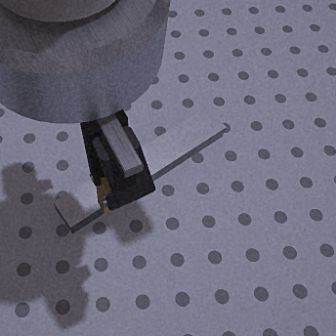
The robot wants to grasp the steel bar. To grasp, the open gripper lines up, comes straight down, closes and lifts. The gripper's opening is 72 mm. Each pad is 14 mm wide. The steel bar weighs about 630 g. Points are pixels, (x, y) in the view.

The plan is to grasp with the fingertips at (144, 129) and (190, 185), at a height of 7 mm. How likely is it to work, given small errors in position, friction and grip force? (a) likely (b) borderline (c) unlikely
a
